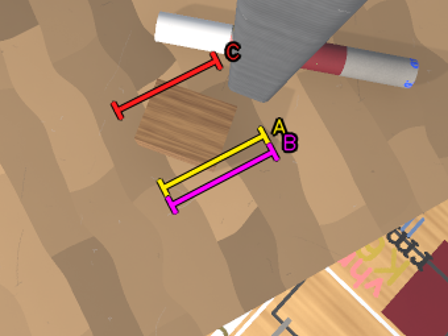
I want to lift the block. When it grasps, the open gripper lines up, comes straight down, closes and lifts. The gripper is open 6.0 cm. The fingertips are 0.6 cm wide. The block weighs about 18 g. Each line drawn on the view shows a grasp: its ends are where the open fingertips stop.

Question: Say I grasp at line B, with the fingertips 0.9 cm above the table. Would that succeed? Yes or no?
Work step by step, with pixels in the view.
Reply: Open fingertips: (171, 205) and (273, 151)
Way in: clear.
Between the pads: nothing. They close 0.2 cm to the side of it.
Answer: No
